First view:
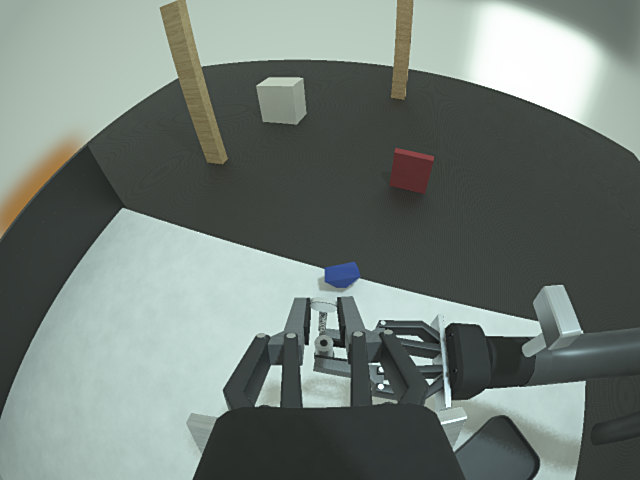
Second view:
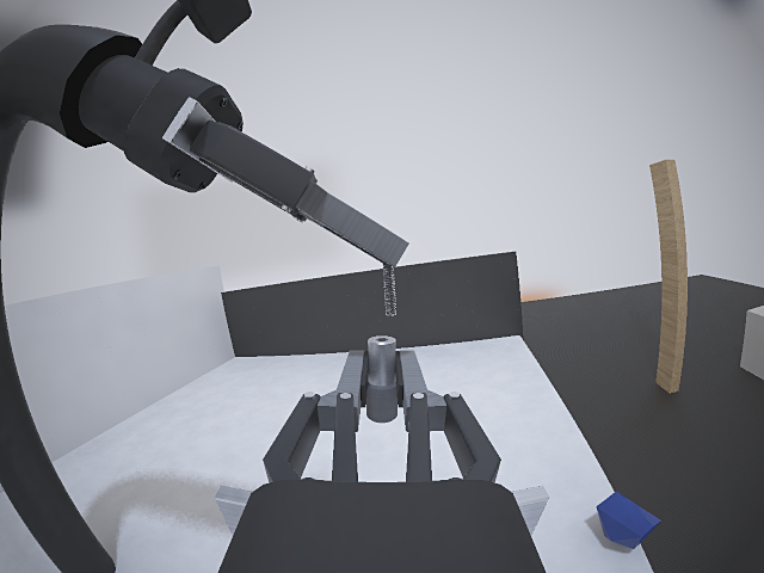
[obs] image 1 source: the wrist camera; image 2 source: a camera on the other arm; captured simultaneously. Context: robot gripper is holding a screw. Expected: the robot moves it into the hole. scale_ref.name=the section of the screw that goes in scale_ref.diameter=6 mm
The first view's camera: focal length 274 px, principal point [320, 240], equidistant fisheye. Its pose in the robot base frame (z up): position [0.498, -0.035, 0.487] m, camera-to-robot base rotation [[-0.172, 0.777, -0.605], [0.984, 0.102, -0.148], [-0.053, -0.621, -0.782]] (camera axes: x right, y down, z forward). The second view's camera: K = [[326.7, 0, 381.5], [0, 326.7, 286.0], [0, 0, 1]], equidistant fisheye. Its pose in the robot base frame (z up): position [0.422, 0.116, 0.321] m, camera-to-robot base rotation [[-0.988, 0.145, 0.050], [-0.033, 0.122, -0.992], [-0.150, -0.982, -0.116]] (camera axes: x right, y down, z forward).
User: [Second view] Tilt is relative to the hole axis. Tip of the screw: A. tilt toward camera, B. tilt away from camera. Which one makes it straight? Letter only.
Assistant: A
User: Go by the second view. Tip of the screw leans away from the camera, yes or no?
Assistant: Yes
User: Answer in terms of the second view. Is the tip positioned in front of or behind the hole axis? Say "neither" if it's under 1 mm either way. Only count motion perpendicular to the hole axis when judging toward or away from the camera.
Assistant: Behind
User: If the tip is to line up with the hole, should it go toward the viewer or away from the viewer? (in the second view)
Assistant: Toward
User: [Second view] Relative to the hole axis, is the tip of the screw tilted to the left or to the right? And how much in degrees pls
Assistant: Right, 4°
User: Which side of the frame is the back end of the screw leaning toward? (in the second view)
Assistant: Left
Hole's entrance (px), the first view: [323, 342]
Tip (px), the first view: [321, 329]
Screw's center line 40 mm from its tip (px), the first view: [324, 304]
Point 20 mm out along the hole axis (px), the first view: [323, 331]
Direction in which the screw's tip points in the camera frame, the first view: [-0.03, 0.68, 0.74]
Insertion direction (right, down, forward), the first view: [0.02, 0.73, 0.68]
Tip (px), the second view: [391, 314]
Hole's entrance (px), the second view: [381, 339]
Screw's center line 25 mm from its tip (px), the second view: [388, 268]
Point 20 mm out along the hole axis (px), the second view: [381, 303]
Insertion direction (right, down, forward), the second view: [0.00, 0.99, 0.12]
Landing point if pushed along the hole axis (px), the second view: [391, 338]
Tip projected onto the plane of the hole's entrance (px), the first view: [322, 337]
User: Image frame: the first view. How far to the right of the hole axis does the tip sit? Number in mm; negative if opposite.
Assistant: -1
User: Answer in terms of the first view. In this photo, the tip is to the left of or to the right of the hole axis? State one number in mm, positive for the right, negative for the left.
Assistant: -1
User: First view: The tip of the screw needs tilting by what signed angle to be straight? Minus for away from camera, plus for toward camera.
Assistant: +4°
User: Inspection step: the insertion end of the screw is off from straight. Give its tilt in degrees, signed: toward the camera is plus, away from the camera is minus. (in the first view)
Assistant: -4°
